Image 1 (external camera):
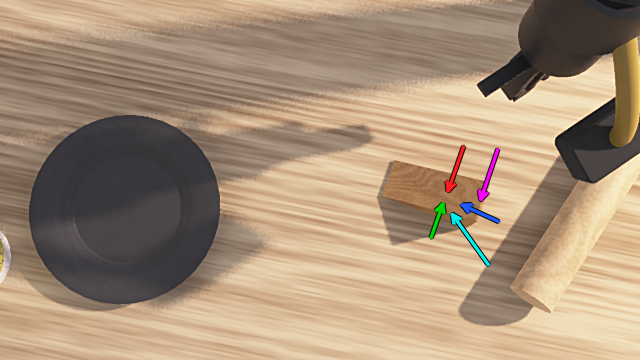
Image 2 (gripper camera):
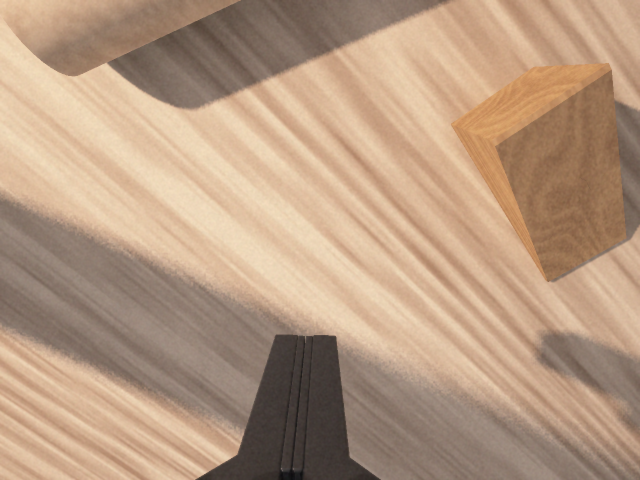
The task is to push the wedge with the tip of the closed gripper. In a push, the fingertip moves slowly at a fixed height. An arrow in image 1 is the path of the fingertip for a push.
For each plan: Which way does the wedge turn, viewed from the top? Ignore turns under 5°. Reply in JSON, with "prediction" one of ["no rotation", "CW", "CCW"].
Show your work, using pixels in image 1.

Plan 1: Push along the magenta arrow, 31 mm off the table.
Center of mass: (445, 195)
Path: (497, 149) to (480, 199)
Looking along the push, its line passes 28 mm left of the center of mass.
Pushing on the left turns it clockwise.
Answer: {"prediction": "CW"}
